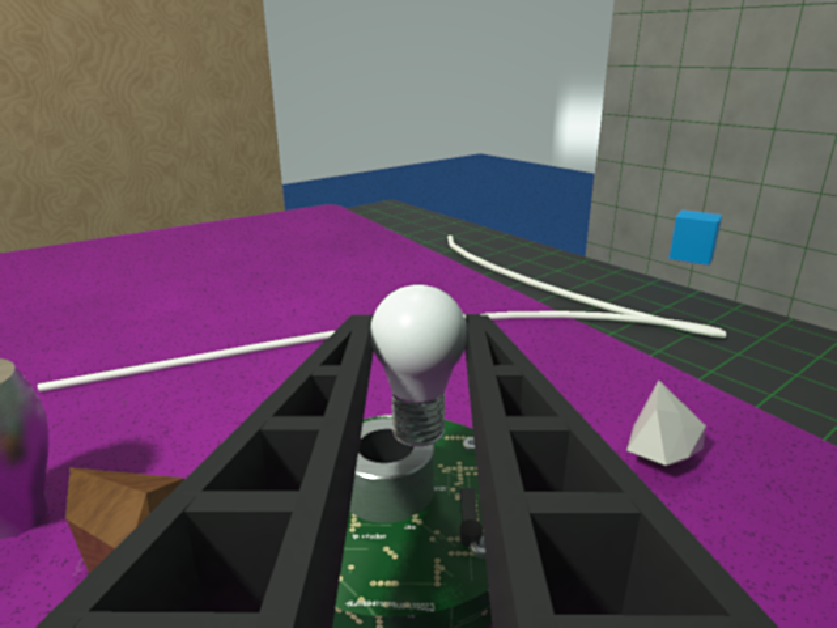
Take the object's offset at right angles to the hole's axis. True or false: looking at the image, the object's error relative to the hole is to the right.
True
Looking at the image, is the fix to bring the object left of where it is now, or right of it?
The fix is to bring it left.
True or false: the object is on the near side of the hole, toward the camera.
True
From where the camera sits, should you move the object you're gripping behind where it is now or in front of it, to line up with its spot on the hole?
Behind
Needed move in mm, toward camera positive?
-4 mm
